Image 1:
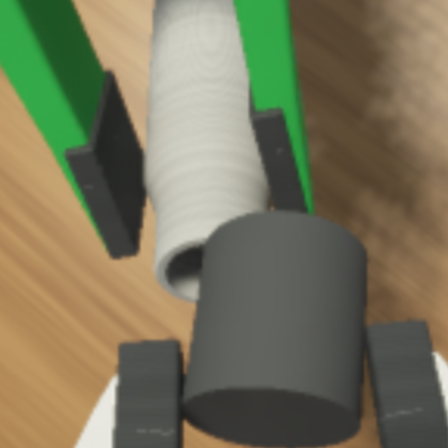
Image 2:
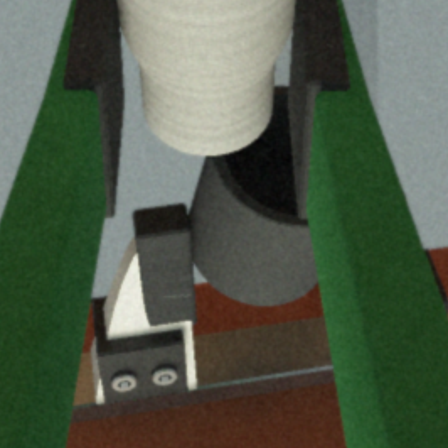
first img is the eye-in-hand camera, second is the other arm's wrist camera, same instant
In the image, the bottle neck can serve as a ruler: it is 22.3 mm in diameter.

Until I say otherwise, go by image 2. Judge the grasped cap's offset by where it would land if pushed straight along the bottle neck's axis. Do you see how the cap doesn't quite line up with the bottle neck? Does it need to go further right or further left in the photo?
It needs to go further left.
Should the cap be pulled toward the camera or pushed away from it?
pushed
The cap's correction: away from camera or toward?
Away from the camera.
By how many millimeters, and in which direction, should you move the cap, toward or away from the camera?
6.4 mm away from the camera
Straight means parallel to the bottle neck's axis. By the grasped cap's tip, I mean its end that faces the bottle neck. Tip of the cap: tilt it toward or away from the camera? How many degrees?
Away, 3°
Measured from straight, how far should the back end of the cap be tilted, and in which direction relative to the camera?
3°, toward the camera
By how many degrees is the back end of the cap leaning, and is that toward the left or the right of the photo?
10°, toward the left.
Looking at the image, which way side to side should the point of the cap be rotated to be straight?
Left
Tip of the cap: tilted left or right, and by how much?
Right by 10°
